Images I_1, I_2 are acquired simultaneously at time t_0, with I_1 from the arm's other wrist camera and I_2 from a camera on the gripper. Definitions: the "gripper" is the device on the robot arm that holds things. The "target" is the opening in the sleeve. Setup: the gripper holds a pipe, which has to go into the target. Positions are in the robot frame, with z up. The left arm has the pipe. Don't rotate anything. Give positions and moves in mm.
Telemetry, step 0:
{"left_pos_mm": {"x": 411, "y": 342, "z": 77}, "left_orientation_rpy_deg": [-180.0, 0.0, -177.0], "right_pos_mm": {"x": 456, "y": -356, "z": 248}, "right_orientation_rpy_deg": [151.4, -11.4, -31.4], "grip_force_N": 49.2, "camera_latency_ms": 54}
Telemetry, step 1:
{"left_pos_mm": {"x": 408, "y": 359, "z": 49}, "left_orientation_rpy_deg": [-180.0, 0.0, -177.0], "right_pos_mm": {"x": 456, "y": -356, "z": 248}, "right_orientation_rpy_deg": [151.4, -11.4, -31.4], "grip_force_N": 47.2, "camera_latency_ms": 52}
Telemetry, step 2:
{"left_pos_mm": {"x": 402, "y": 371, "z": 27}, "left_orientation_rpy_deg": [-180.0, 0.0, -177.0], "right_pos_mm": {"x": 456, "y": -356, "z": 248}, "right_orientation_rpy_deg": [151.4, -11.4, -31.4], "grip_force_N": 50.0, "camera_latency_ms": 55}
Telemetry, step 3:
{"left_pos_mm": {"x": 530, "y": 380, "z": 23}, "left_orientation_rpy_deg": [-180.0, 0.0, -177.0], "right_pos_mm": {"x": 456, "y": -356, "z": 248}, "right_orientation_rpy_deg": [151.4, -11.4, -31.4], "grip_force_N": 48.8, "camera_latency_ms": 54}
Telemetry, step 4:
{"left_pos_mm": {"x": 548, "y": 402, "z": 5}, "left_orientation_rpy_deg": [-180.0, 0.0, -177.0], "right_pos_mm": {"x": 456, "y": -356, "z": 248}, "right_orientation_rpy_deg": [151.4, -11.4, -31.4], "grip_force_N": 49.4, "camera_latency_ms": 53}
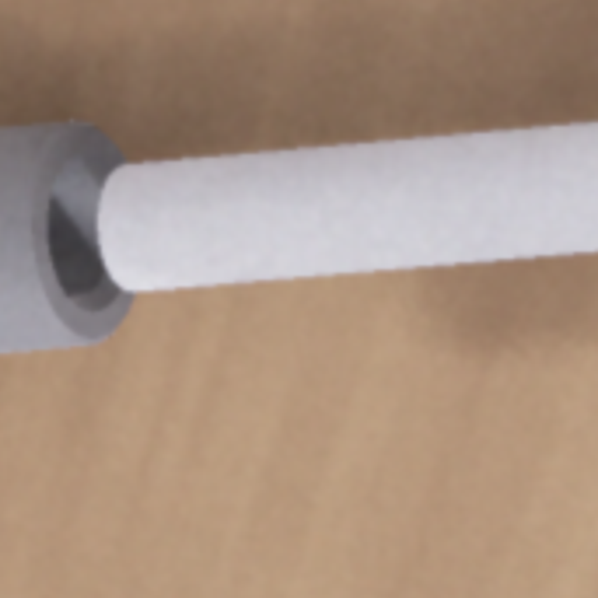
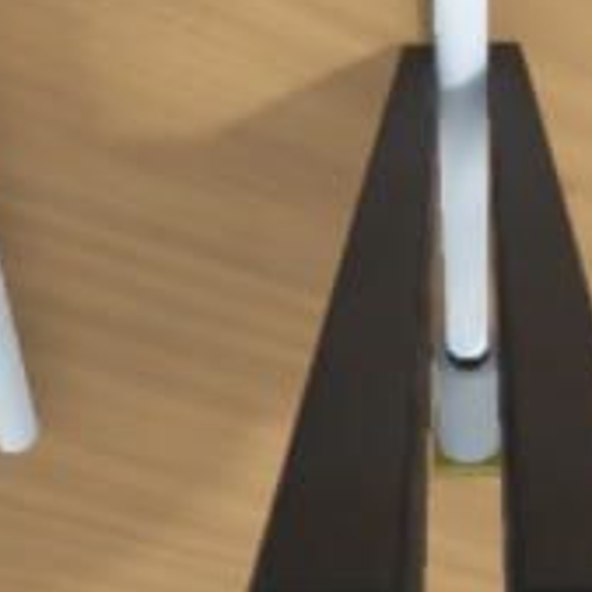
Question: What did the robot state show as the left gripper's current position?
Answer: {"x": 548, "y": 402, "z": 5}
